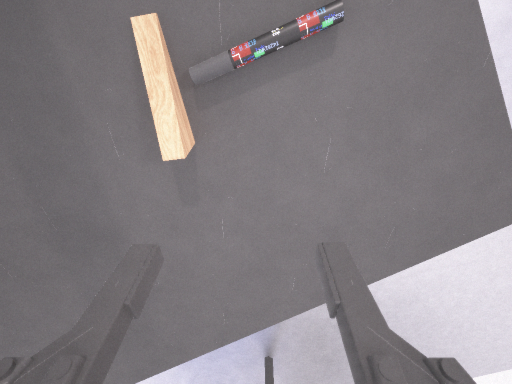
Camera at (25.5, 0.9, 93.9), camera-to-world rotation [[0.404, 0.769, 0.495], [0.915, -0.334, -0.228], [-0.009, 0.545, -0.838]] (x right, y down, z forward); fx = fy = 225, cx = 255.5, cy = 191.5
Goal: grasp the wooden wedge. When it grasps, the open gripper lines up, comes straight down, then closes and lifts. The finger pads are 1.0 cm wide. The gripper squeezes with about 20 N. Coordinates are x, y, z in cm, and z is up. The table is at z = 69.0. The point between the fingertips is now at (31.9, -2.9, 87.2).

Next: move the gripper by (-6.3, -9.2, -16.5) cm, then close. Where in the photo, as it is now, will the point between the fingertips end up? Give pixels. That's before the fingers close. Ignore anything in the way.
(140, 109)

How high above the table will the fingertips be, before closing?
1.7 cm

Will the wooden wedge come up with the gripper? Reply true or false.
false
